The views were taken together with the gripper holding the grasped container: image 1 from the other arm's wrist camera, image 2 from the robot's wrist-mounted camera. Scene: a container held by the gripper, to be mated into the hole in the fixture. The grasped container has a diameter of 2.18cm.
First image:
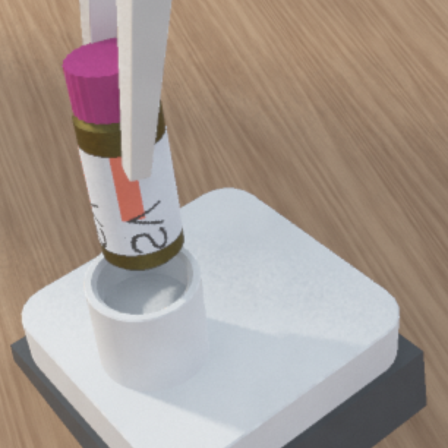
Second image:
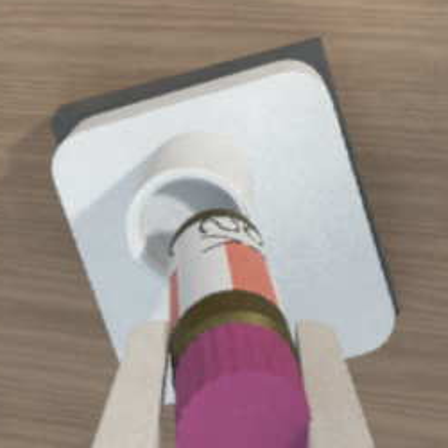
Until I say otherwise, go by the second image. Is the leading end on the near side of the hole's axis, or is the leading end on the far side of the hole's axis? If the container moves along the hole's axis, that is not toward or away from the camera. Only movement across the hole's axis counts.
Far side
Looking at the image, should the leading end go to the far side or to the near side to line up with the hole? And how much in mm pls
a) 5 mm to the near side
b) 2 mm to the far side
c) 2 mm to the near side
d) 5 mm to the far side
c
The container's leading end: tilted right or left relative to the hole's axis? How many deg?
Left, 7.8 degrees
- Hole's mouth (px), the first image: (141, 276)
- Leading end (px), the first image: (144, 250)
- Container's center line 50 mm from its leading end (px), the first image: (110, 79)
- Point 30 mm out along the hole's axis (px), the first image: (126, 188)
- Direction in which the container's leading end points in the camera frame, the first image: [0.15, 0.82, 0.55]
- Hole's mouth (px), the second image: (188, 230)
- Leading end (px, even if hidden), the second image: (215, 249)
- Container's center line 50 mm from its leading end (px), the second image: (240, 404)
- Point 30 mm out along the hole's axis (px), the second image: (173, 303)
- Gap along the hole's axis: 3 mm
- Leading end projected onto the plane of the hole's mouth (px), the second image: (216, 244)
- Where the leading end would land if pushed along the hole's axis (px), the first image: (145, 257)
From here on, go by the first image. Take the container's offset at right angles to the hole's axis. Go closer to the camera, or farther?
Closer.
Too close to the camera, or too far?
Too far.
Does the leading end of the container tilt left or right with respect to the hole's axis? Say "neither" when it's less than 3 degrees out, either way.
neither
